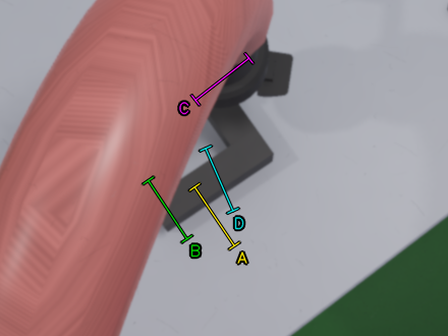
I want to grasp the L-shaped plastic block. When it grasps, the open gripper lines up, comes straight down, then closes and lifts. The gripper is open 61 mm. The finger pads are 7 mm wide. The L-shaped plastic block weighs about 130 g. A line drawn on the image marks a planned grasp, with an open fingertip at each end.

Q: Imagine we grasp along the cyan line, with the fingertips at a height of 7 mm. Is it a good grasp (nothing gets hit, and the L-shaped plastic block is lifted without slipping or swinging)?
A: Yes.
